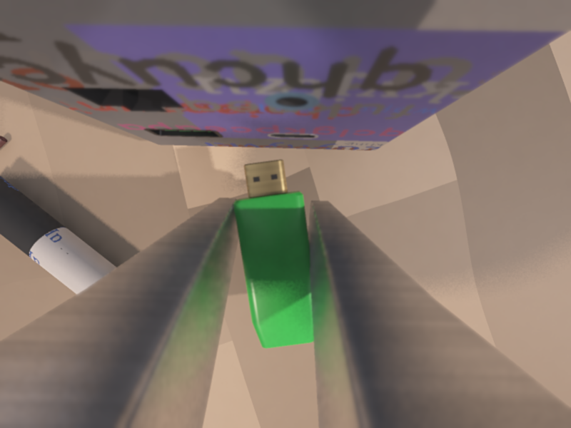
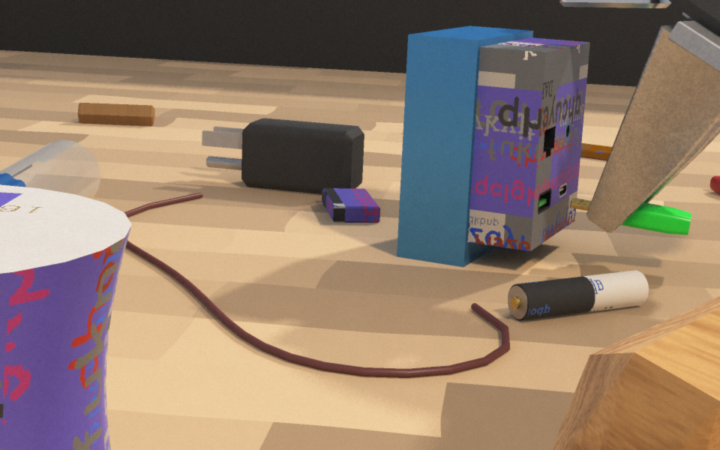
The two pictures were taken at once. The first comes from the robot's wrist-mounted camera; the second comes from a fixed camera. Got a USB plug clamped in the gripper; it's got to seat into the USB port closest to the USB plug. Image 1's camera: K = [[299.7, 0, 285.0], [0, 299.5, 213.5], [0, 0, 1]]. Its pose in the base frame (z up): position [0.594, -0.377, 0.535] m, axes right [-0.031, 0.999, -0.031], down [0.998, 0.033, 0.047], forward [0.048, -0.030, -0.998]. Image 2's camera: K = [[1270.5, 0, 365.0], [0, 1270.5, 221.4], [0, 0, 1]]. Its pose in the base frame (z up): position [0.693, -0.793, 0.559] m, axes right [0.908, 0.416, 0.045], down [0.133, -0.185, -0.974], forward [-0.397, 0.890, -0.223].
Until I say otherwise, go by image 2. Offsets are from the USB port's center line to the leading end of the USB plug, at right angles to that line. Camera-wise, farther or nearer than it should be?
Nearer

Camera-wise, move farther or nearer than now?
Farther

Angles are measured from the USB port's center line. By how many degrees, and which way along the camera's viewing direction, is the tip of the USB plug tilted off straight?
10° toward the camera

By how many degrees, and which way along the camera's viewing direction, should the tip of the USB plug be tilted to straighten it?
10° away from the camera

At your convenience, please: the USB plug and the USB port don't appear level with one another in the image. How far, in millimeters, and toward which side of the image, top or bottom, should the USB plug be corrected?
Toward the top, 3.7 mm

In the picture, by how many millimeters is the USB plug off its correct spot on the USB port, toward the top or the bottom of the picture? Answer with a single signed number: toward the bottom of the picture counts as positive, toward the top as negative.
+3.7 mm

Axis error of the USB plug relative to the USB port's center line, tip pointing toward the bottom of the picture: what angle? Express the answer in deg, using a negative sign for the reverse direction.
-3

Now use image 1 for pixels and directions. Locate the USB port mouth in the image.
(292, 135)

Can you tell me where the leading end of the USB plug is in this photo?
(263, 161)

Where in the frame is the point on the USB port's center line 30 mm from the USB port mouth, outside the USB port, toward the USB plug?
(288, 286)

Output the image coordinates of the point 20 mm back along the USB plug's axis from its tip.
(276, 255)

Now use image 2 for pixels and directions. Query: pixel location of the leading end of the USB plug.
(571, 202)

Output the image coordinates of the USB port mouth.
(562, 190)

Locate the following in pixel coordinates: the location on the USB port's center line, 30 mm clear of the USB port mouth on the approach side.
(650, 201)

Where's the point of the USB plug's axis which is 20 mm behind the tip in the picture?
(631, 213)

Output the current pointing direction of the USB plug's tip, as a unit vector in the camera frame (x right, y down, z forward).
[-0.96, -0.18, 0.23]

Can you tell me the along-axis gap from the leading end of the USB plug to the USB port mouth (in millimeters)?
4.9

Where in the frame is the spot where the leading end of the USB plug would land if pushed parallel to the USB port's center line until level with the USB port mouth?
(557, 200)

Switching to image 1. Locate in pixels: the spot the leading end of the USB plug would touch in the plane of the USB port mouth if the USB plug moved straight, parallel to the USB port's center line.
(264, 137)

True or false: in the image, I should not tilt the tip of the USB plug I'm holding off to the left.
True
